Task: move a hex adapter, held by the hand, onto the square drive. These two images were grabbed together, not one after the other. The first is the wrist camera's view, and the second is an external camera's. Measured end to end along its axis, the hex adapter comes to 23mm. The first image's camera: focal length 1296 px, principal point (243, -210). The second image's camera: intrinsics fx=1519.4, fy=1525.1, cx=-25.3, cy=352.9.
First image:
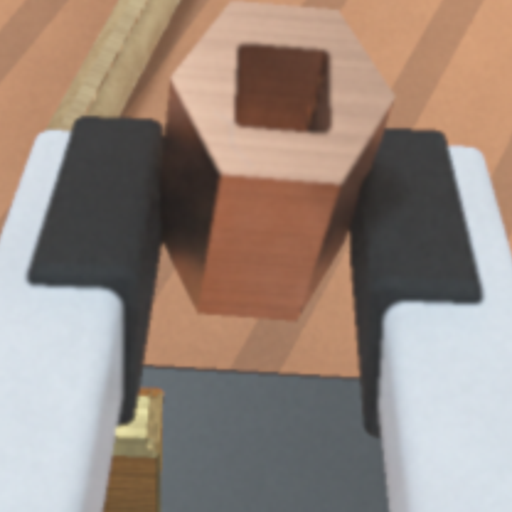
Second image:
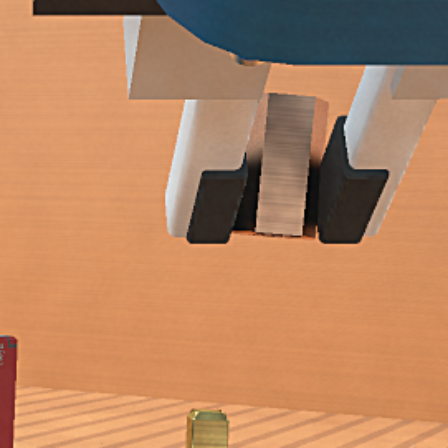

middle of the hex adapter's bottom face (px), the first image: (249, 236)
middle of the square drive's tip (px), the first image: (128, 416)
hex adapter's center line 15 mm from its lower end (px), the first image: (269, 147)
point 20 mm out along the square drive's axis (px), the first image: (125, 336)
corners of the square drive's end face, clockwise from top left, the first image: (104, 386), (157, 389), (152, 446), (98, 443)
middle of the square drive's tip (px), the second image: (208, 410)
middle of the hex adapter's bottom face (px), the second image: (270, 236)
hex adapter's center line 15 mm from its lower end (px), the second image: (278, 148)
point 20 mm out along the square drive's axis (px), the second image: (214, 292)
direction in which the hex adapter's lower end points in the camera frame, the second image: [-0.08, 0.99, 0.07]
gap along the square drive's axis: 30.0 mm
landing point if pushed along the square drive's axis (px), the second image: (260, 409)
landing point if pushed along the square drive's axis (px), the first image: (233, 368)

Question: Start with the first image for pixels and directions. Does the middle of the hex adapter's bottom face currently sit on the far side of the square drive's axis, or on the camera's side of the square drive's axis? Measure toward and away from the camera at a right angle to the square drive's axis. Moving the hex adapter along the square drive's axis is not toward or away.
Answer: far side

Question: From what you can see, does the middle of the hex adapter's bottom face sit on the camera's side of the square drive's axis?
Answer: no

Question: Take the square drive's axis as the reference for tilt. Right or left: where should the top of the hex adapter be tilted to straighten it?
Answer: left

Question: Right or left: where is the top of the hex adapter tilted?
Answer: right

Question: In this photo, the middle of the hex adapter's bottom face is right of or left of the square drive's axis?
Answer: right

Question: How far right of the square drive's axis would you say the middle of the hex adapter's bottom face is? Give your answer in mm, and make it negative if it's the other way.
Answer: 10.0
